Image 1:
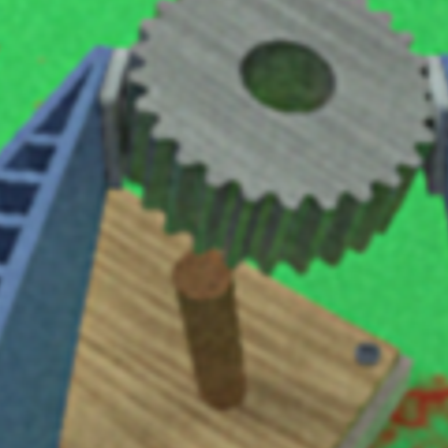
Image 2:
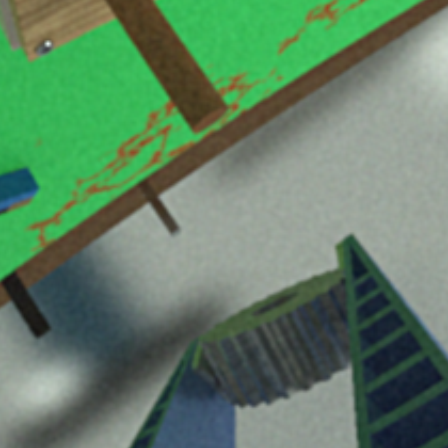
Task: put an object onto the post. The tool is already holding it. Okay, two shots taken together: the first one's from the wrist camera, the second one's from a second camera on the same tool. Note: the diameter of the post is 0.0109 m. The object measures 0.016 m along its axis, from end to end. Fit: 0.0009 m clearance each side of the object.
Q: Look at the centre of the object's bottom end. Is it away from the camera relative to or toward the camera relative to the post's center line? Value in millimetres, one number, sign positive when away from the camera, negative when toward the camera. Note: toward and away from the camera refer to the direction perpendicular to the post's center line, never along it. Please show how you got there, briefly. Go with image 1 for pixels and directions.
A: Image 1: leading end at (265, 150), post at (202, 273)
Image 2: leading end at (275, 303), post at (210, 119)
Let g be the gap along the axis, d the offset away from image 1's camera, and s the offset to the right in image 1
s ≈ 11.9 mm
In image 1 it looks 16.0 mm out along the axis: 0.5 g + 0.87 d - 0.06 s = 16.0
In image 2 it looks 43.3 mm out along the axis: 0.97 g + 0.23 d + 0.09 s = 43.3
Solving: g = 45.1 mm, d = -6.7 mm
=> -6.7
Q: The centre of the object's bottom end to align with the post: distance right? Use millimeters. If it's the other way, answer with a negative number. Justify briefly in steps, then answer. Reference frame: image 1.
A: Leading end at (265, 150), post at (202, 273)
Gap along the axis ≈ 45.2 mm
Pushed straight on, it lands at (273, 299)
Its miss has a component of 67.6 px right
Scale that way ≈ 5.68 px/mm
Offset = 67.6 / 5.68 = 11.9 mm
=> -11.9
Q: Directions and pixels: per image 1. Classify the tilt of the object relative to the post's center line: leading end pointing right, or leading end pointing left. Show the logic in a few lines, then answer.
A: Leading end at (265, 150)
10 mm back along its center line: (278, 106)
If it were straight, that would be at (264, 105)
The difference has a component of 14.6 px right
At about 7.53 px/mm, that's 14.6 / 7.53 = 1.9 mm
Its rear end leans asin(1.9 / 10) = 11° that way, so its leading end points left
=> left
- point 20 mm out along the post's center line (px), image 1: (192, 214)
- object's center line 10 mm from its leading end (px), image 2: (294, 340)
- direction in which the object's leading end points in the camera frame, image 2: [-0.43, -0.90, 0.06]
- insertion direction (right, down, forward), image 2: [-0.60, -0.80, 0.07]
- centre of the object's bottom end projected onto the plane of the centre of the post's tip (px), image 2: (165, 150)
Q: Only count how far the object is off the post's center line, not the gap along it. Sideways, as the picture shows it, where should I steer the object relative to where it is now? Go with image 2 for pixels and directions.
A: Further right
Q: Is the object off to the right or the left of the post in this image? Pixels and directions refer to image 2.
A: The left
